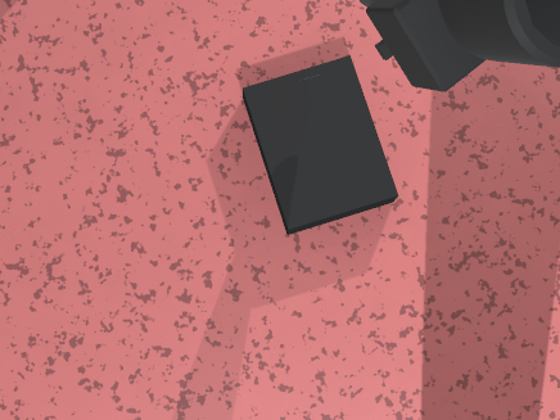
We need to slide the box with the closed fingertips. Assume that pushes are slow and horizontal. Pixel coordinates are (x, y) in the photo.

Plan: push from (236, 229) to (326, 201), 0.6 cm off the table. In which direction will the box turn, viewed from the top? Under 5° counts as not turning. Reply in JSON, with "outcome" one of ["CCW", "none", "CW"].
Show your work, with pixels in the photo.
In the photo, it goes mostly right.
The center of mass is at (318, 145).
The push's line passes below the center of mass.
Pushing right, below the center of mass, turns it counterclockwise.
Answer: {"outcome": "CCW"}
